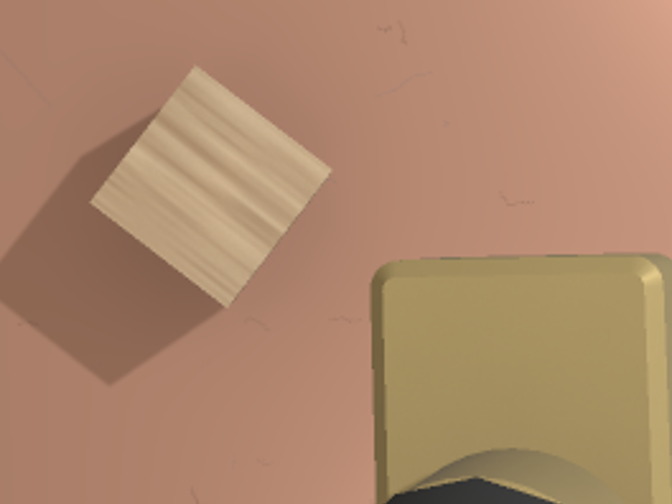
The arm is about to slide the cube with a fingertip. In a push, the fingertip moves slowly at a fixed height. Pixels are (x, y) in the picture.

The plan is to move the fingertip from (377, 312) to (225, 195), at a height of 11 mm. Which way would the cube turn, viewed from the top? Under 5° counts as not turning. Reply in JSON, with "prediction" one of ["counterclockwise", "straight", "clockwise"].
{"prediction": "straight"}
